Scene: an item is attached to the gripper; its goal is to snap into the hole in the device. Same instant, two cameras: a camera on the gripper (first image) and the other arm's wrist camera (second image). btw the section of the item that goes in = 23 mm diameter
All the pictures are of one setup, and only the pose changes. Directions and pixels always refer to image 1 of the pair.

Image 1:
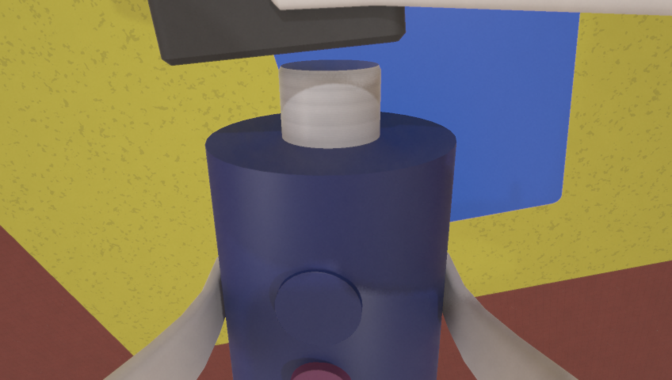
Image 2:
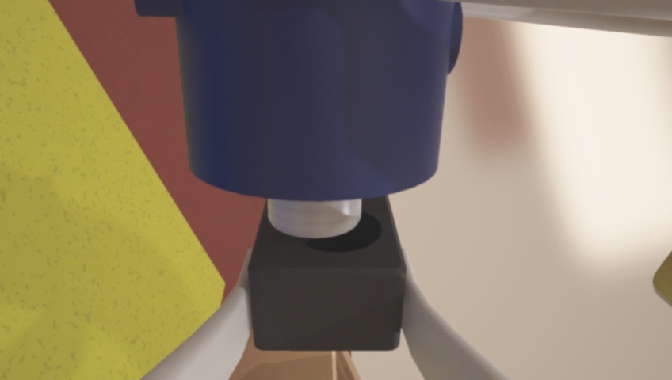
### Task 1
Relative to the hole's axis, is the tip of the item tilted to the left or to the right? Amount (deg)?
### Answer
5 degrees right
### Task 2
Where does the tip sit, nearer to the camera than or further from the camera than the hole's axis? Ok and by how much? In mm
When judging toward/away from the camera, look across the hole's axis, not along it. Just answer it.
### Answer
5.3 mm further
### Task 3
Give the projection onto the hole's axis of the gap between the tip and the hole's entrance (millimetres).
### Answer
5.1

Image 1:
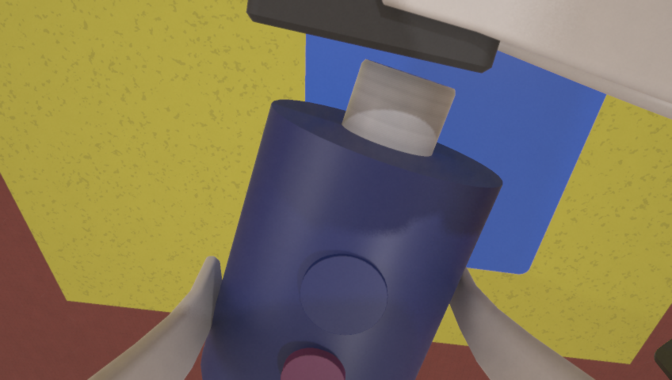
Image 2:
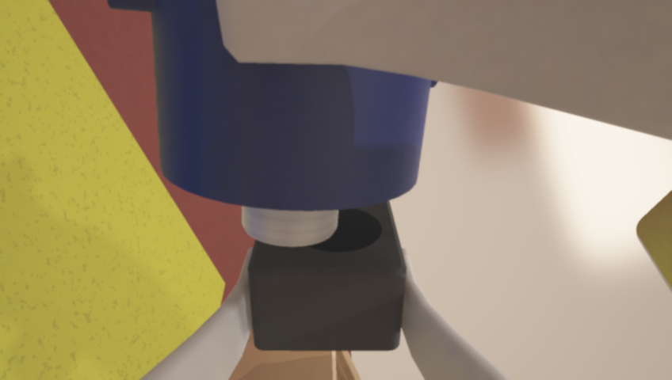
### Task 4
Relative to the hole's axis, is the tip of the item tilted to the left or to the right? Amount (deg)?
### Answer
5 degrees right
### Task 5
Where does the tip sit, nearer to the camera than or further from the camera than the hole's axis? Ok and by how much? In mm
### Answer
12.0 mm further
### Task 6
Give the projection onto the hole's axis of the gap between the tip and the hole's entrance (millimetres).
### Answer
4.9

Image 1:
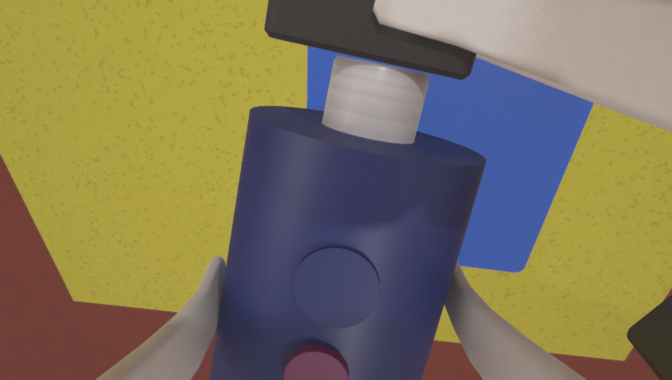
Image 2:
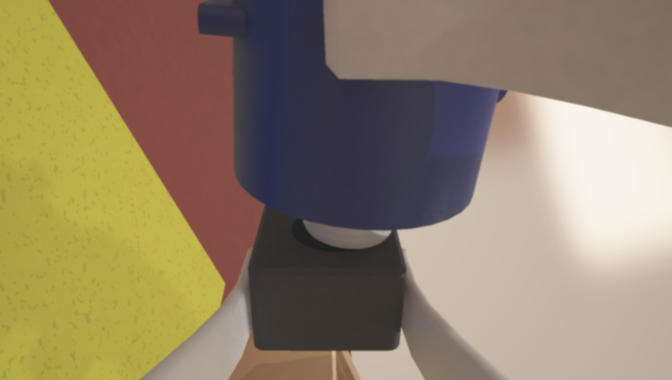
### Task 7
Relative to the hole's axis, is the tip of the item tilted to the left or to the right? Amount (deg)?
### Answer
1 degree left
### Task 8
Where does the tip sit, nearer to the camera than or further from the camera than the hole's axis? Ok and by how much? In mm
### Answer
2.7 mm nearer
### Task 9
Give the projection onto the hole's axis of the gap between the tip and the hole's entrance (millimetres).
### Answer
1.3
